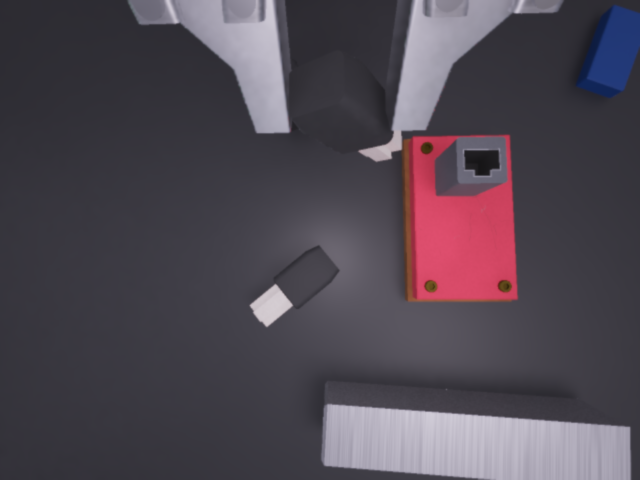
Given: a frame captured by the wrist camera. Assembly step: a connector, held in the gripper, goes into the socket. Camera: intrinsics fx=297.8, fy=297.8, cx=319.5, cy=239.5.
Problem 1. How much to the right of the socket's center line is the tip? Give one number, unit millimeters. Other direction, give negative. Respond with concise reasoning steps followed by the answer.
Tip at (383, 143), socket at (481, 159)
Gap along the axis ≈ 10.9 mm
Pushed straight in, it lands at (377, 155)
Its miss has a component of 103.8 px to the left
Scale that way ≈ 2.87 px/mm
Offset = 103.8 / 2.87 = 36.2 mm
Final answer: -36.2

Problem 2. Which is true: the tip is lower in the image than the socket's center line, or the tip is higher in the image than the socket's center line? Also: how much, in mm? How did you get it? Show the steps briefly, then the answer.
Tip at (383, 143), socket at (481, 159)
Gap along the axis ≈ 10.9 mm
Pushed straight in, it lands at (377, 155)
Its miss has a component of 5.8 px toward the top of the picture
Scale that way ≈ 2.78 px/mm
Offset = 5.8 / 2.78 = 2.1 mm
Final answer: Higher, 2.1 mm

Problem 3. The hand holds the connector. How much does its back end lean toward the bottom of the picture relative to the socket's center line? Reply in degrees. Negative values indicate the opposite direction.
2
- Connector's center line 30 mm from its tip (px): (336, 104)
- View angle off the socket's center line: 32 degrees
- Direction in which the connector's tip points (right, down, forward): [0.54, 0.03, 0.84]
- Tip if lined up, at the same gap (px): (499, 148)
